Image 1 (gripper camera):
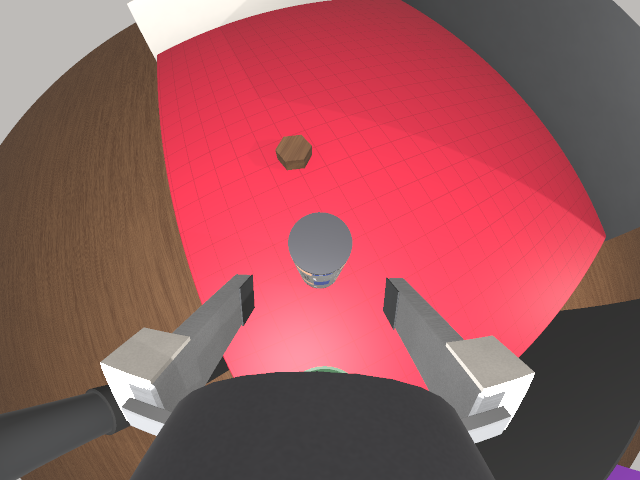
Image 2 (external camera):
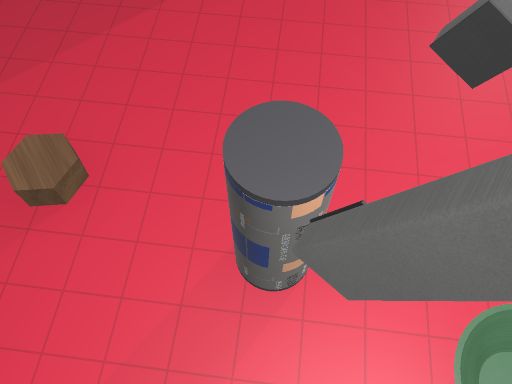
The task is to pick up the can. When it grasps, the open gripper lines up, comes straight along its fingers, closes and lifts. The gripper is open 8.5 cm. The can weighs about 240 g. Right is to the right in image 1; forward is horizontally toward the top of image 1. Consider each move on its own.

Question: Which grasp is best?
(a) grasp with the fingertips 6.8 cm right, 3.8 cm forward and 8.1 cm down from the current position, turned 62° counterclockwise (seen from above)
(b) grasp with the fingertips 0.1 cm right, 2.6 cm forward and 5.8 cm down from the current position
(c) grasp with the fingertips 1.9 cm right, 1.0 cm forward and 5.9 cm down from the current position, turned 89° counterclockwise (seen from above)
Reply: (b)
